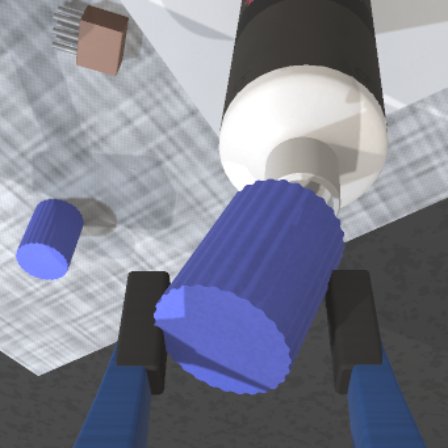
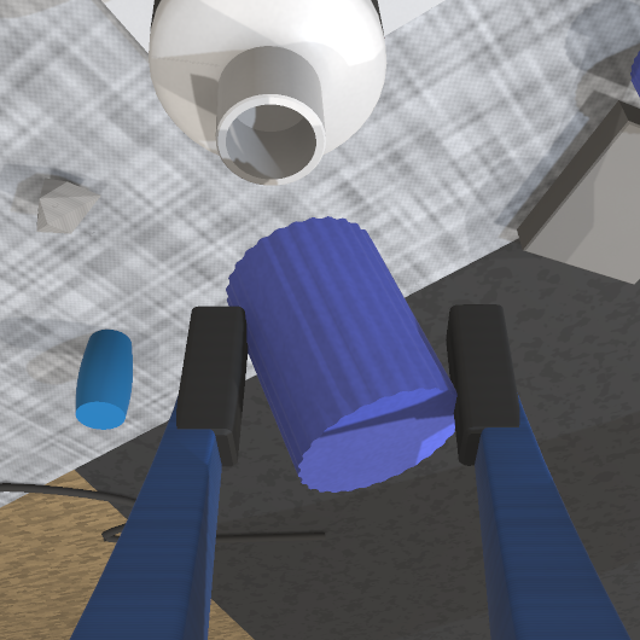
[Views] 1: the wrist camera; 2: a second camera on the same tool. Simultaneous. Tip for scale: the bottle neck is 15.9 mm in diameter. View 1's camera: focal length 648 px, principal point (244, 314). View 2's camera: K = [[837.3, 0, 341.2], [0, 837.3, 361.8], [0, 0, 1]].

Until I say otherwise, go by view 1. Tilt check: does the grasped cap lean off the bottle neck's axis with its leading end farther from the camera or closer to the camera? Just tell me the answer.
farther
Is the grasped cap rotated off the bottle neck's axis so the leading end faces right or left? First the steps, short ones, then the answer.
Leading end at (284, 233)
20 mm back along its center line: (241, 306)
If it were straight, that would be at (280, 319)
The difference has a component of 38.9 px left
At about 6.45 px/mm, that's 38.9 / 6.45 = 6.0 mm
Its tail end leans asin(6.0 / 20) = 17° that way, so its leading end points right
=> right
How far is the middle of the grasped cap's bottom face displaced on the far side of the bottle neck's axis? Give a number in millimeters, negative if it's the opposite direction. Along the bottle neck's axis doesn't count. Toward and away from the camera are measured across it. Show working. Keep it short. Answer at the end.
View 1: leading end at (284, 233), bottle neck at (301, 205)
View 2: leading end at (301, 275), bottle neck at (271, 143)
Let g be the gap along the axis, d the offset away from view 1's camera, and s the offset to the right in view 1
s ≈ -3.0 mm
In view 1 it looks 4.8 mm out along the axis: 0.64 g + 0.77 d + 0.01 s = 4.8
In view 2 it looks 17.8 mm out along the axis: 0.59 g - 0.8 d + 0.06 s = 17.8
Solving: g = 18.3 mm, d = -9.0 mm
=> -9.0
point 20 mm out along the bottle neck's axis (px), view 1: (299, 275)
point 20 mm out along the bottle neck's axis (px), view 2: (273, 238)
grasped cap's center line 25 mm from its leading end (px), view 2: (371, 420)
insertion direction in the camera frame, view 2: [-0.07, -0.78, 0.63]
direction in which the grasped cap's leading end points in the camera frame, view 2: [-0.37, -0.77, 0.52]
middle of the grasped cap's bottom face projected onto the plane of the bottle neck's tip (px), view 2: (296, 189)
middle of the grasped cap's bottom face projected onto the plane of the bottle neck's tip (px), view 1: (287, 169)
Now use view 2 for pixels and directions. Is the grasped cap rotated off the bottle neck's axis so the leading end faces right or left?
left
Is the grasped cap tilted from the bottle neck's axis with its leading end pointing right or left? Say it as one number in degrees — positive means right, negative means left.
-18
